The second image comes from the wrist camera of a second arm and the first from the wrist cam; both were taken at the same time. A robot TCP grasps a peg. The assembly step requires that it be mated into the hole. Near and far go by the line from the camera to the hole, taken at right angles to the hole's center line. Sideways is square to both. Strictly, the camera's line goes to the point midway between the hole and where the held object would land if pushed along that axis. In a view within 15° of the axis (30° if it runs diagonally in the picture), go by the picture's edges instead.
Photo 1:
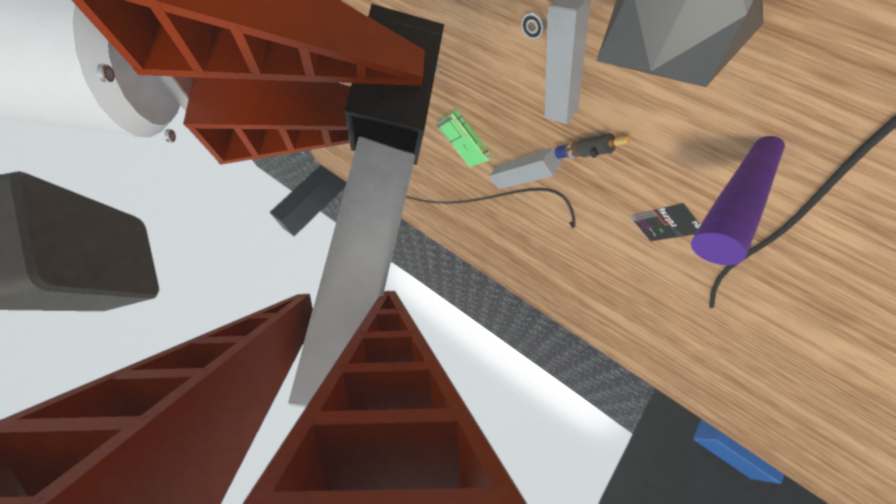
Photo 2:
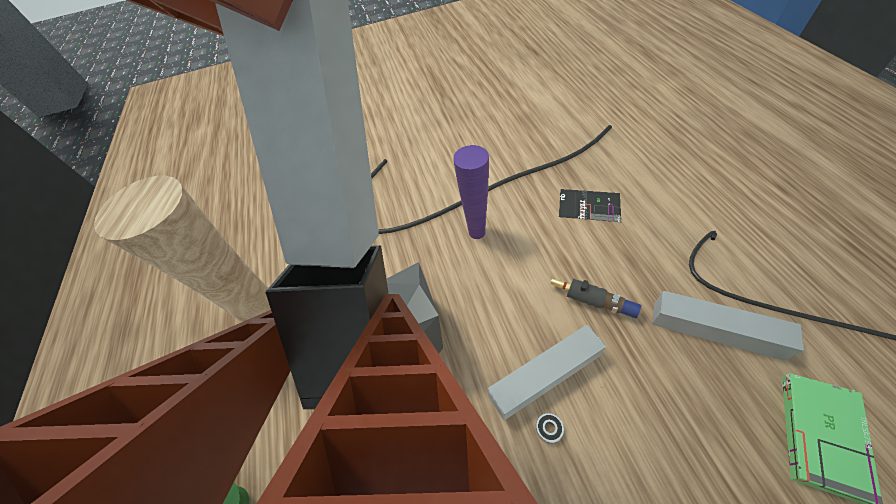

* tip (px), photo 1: [383, 155]
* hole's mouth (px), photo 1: [384, 141]
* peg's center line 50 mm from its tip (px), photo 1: [350, 289]
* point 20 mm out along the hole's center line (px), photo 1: [373, 192]
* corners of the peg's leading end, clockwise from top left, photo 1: [361, 136], [413, 153], [402, 172], [356, 157]
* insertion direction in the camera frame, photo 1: [0.15, -0.96, 0.23]
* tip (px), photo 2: [335, 251]
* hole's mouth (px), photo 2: [328, 265]
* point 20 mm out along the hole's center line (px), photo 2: [313, 199]
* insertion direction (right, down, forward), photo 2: [0.06, 0.90, 0.44]
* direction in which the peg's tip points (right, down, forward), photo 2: [0.03, 0.88, 0.47]
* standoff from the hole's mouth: 0.4 cm
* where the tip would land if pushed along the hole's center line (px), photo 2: [338, 263]
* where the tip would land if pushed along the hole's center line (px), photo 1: [385, 145]

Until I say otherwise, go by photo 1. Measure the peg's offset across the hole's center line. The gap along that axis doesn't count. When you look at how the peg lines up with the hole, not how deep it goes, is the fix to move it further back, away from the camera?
No

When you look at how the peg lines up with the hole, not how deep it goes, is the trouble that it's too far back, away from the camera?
Yes

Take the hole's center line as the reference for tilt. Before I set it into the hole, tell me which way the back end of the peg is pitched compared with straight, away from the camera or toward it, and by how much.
Away from the camera by 1.8°

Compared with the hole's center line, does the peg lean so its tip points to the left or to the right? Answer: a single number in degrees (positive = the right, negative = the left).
1.7

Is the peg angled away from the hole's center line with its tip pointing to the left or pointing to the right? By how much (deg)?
right, 1.7°

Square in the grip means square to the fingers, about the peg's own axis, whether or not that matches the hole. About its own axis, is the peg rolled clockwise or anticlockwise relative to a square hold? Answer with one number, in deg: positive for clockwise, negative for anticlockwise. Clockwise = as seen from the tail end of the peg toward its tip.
21.1

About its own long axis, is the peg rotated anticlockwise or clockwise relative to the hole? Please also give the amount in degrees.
clockwise, 8.4°

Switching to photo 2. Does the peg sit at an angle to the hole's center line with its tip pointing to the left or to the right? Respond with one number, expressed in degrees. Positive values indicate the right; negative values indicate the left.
-0.9
